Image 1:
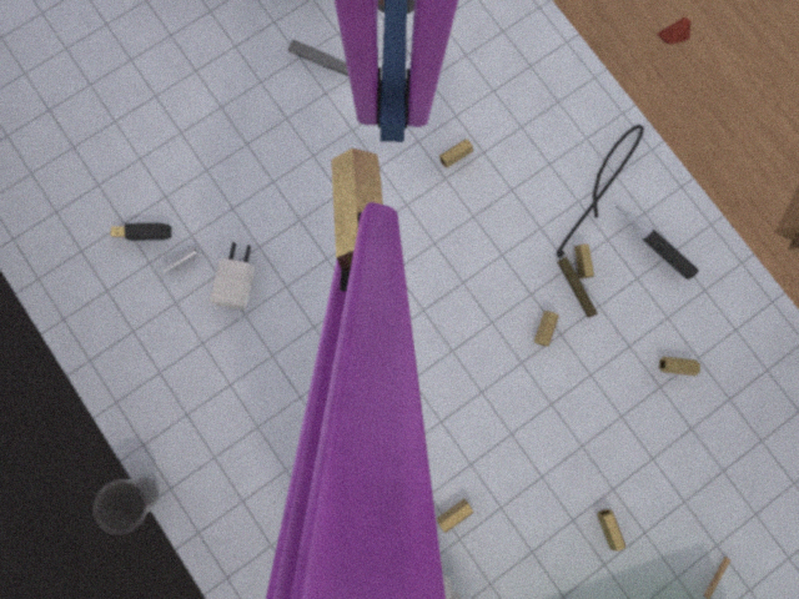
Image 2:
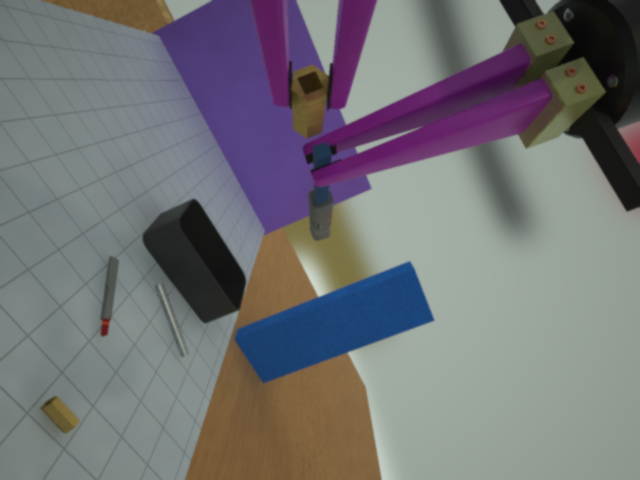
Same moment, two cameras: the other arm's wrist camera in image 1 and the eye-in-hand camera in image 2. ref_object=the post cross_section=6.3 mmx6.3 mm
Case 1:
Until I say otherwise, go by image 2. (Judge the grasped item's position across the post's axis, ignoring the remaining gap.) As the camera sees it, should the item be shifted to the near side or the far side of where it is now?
the near side
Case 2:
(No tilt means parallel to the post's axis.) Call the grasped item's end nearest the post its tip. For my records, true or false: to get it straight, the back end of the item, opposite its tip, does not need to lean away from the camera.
False
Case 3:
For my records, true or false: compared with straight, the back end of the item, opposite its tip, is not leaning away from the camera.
True
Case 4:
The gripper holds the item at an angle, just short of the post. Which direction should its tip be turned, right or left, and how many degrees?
Right, 2 degrees
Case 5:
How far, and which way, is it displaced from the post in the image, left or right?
5.6 mm left
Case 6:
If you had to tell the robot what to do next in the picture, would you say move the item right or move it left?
I'd say move it right.
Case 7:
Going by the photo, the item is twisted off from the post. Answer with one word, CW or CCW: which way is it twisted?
CCW
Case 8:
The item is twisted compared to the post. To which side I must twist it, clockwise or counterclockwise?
Clockwise
